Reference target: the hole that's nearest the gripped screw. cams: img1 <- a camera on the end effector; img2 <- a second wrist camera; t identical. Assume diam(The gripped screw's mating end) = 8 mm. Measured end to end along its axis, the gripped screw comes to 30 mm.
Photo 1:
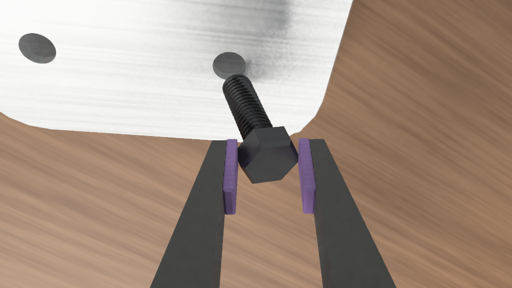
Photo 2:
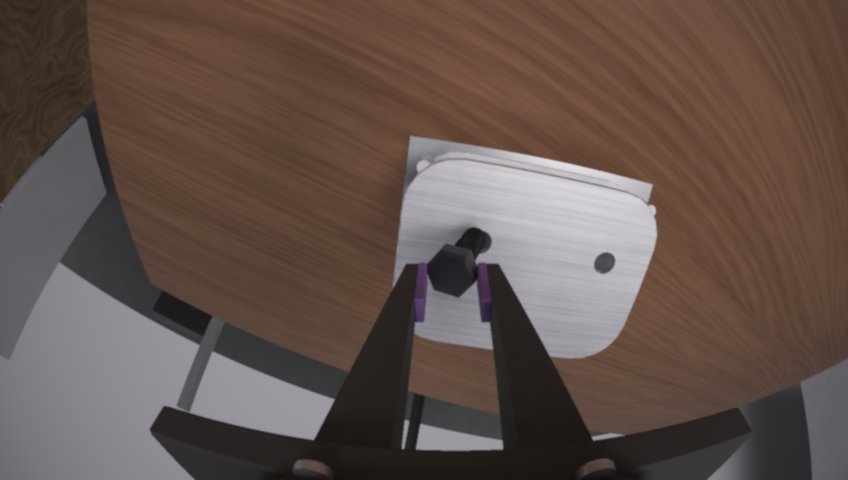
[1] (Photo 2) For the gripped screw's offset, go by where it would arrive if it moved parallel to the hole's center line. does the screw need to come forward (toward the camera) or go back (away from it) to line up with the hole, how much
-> back, 3.4 mm
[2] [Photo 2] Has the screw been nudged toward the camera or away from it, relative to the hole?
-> Toward it
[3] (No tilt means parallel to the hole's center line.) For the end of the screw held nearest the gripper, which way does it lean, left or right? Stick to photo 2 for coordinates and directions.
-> left
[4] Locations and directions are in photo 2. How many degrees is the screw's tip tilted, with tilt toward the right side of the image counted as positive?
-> 14°
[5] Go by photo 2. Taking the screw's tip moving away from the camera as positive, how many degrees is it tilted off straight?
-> 3°
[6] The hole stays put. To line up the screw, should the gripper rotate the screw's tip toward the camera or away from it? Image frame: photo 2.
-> Rotate the tip 3° toward the camera.
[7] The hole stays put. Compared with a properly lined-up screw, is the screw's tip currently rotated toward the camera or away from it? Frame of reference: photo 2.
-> The tip is rotated 3° away from the camera.
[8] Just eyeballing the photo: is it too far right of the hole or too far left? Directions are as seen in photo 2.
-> It's too far left.
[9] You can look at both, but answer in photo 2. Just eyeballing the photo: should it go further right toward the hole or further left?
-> It should go further right.
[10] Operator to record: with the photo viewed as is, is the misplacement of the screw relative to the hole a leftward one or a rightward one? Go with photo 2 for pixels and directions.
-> Leftward
